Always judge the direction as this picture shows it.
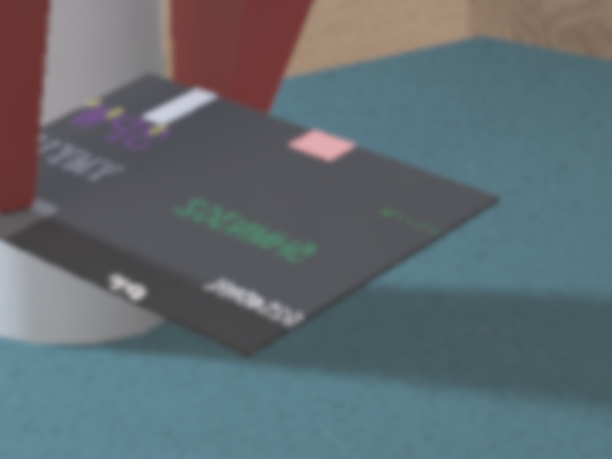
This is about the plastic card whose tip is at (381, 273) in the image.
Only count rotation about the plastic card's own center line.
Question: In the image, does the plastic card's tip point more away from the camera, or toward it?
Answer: toward
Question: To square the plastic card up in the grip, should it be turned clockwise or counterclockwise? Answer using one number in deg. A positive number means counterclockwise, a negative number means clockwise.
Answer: -16
